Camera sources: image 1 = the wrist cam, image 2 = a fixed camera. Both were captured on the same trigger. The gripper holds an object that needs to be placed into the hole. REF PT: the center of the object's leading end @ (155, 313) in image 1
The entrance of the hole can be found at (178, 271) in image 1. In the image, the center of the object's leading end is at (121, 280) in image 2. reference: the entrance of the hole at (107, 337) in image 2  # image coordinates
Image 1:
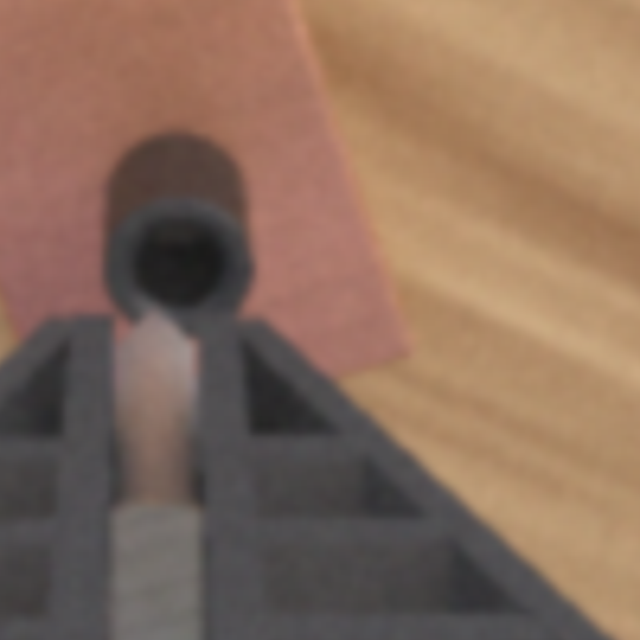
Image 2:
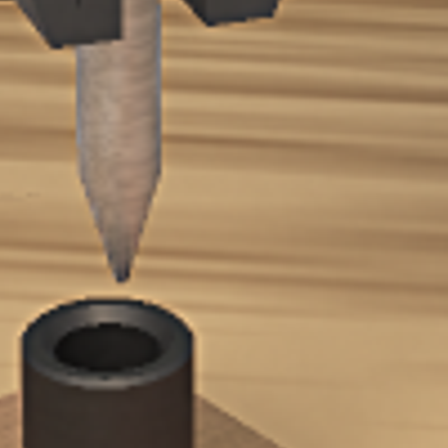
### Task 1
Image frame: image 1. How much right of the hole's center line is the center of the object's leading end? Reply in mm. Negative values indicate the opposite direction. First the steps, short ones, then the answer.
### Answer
Tip at (155, 313), hole at (178, 271)
Gap along the axis ≈ 2.9 mm
Pushed straight in, it lands at (155, 298)
Its miss has a component of 23.8 px left
Scale that way ≈ 12.68 px/mm
Offset = 23.8 / 12.68 = 1.9 mm
=> -1.9
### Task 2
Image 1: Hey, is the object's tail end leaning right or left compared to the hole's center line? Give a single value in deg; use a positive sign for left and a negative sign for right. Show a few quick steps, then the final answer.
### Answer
Tip at (155, 313)
30 mm back along its center line: (155, 486)
If it were straight, that would be at (155, 486)
The difference has a component of 0.0 px right
At about 14.83 px/mm, that's 0.0 / 14.83 = 0.0 mm
Its tail end leans asin(0.0 / 30) = 0° that way
=> 0
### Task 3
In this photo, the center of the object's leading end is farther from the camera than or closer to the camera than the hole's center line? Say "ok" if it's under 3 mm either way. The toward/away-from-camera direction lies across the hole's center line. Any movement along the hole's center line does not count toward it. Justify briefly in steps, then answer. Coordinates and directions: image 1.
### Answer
Image 1: tip at (155, 313), hole at (178, 271)
Image 2: tip at (121, 280), hole at (107, 337)
Let g be the gap along the axis, d the offset away from image 1's camera, and s the offset to the right in image 1
s ≈ -1.9 mm
In image 1 it looks 3.2 mm out along the axis: 0.37 g + 0.93 d + 0.01 s = 3.2
In image 2 it looks 3.9 mm out along the axis: 0.86 g + 0.48 d - 0.16 s = 3.9
Solving: g = 2.9 mm, d = 2.3 mm
=> ok
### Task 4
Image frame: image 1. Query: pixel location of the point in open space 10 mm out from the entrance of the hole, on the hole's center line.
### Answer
(179, 321)
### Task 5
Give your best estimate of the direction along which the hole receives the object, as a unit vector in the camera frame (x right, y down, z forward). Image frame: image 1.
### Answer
[0.00, -0.43, 0.90]
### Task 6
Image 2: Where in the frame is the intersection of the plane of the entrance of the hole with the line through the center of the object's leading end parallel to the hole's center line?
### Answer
(122, 317)
